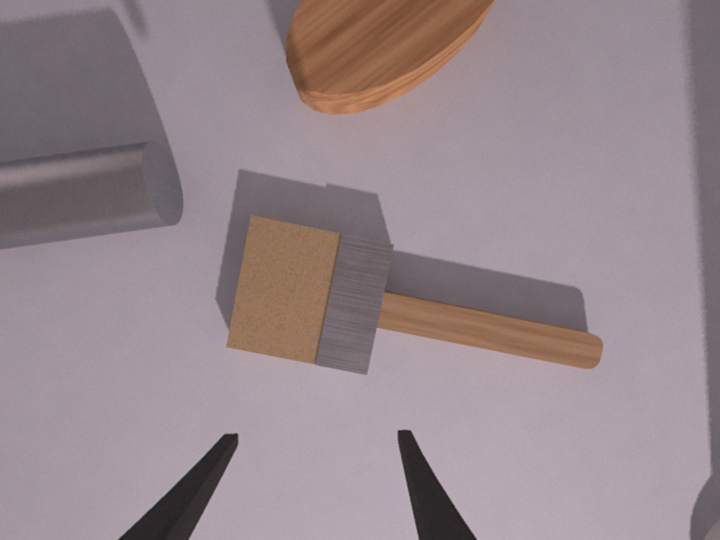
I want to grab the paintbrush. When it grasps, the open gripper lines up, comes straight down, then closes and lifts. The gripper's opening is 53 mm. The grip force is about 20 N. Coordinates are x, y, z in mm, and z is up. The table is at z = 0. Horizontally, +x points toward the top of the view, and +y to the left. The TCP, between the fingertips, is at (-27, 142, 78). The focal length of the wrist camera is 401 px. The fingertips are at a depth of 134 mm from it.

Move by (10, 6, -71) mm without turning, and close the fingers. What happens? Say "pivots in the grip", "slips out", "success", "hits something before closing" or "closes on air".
hits something before closing
